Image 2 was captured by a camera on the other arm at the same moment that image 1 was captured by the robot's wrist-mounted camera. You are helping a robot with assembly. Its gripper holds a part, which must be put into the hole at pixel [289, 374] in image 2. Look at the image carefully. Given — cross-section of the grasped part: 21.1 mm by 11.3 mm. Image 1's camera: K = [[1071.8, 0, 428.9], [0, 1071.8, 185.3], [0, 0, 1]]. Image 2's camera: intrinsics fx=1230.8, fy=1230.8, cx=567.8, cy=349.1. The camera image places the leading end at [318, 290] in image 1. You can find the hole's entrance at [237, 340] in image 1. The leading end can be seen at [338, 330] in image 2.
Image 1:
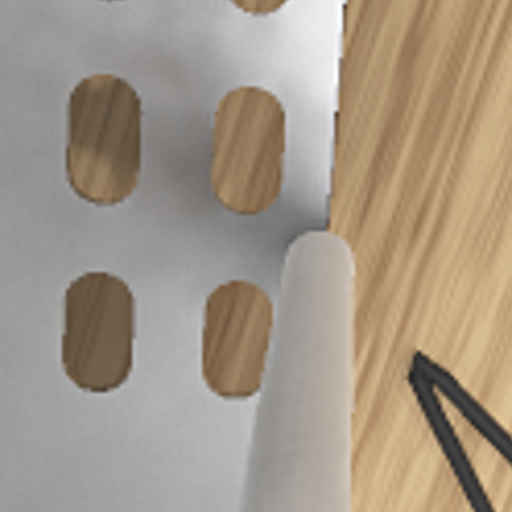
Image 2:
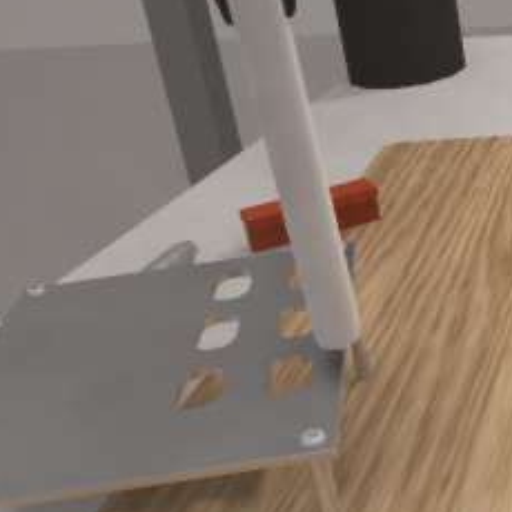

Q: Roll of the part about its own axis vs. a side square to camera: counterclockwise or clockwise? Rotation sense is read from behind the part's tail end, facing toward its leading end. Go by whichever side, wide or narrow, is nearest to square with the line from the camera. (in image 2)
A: clockwise
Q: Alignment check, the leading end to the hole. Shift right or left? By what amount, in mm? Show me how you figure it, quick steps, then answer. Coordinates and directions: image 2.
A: Leading end at [338, 330], hole at [289, 374]
Gap along the axis ≈ 4.8 mm
Pushed straight in, it lands at [341, 346]
Its miss has a component of 57.0 px right
Scale that way ≈ 3.88 px/mm
Offset = 57.0 / 3.88 = 14.7 mm
=> left, 14.7 mm
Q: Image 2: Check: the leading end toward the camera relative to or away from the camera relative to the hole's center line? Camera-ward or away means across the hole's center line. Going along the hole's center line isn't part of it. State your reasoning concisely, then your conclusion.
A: Image 2: leading end at [338, 330], hole at [289, 374]
Image 1: leading end at [318, 290], hole at [237, 340]
Let g be the gap along the axis, d the offset away from image 2's camera, and s the offset to the right in image 2
s ≈ 14.7 mm
In image 2 it looks 8.2 mm out along the axis: 0.9 g + 0.44 d - 0.01 s = 8.2
In image 1 it looks -10.8 mm out along the axis: 0.37 g - 0.88 d - 0.3 s = -10.8
Solving: g = 4.7 mm, d = 9.3 mm
=> away
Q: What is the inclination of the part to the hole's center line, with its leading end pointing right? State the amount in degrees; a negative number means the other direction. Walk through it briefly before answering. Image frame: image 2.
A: Leading end at [338, 330]
50 mm back along its center line: [294, 155]
If it were straight, that would be at [299, 150]
The difference has a component of 5.7 px left
At about 4.14 px/mm, that's 5.7 / 4.14 = 1.4 mm
Its tail end leans asin(1.4 / 50) = 2° that way, so its leading end points right
=> 2
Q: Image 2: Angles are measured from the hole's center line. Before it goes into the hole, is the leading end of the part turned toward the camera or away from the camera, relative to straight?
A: away
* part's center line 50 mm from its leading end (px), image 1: [302, 446]
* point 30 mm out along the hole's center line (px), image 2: [264, 268]
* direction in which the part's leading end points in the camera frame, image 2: [0.12, 0.85, 0.52]
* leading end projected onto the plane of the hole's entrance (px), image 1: [318, 281]
